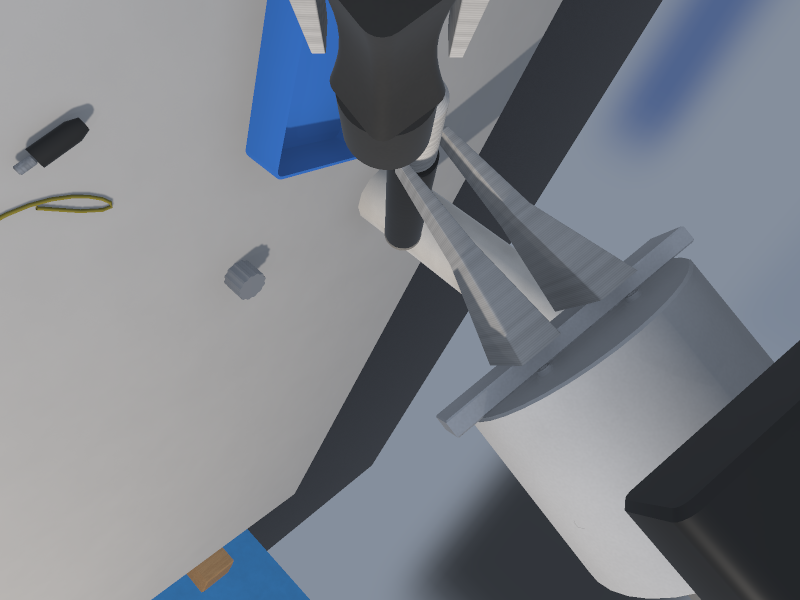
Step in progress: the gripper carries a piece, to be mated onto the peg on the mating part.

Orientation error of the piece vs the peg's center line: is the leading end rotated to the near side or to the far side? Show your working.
If it were straight, the piece would be seen about 29° from end-on
It's seen about 23° from end-on
Its tail end leans 29 - 23 = 6° to the near side, so its leading end points to the far side
Answer: Far side
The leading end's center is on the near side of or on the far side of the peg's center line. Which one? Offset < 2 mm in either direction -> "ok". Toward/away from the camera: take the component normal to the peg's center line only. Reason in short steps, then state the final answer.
Leading end at [387, 127], peg at [421, 92]
Gap along the axis ≈ 1.3 mm
Pushed straight on, it lands at [386, 129]
Its miss has a component of 40.2 px to the near side
Scale that way ≈ 3.44 px/mm
Offset = 40.2 / 3.44 = 11.7 mm
Answer: Near side
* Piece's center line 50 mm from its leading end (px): [388, 3]
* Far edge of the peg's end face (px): [423, 73]
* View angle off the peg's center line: 33°
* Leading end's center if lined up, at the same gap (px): [421, 89]
